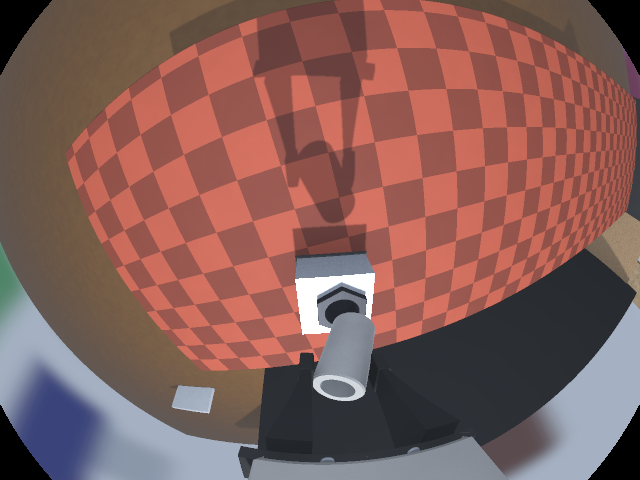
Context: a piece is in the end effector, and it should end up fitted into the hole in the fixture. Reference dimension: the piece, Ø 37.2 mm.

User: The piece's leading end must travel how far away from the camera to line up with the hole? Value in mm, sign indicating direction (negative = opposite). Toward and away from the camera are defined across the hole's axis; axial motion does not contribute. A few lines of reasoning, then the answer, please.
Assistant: Tip at (353, 328), hole at (342, 313)
Gap along the axis ≈ 45.3 mm
Pushed straight in, it lands at (345, 297)
Its miss has a component of 14.4 px toward the camera
Scale that way ≈ 0.72 px/mm
Offset = 14.4 / 0.72 = 20.0 mm
Final answer: 20.0
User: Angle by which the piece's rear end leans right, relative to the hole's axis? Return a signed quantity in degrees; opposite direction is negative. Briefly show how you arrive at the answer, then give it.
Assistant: Tip at (353, 328)
50 mm back along its center line: (341, 375)
If it were straight, that would be at (365, 376)
The difference has a component of 23.0 px left
At about 1.43 px/mm, that's 23.0 / 1.43 = 16.1 mm
Its rear end leans asin(16.1 / 50) = 19° that way, so its tip points right
Final answer: -19
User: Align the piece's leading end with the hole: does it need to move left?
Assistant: Yes
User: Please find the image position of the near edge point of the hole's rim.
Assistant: (339, 300)
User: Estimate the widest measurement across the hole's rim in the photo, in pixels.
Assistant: 35 px
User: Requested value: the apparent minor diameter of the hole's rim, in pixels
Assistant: 26 px
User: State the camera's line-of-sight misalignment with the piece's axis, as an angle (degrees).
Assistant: 45°
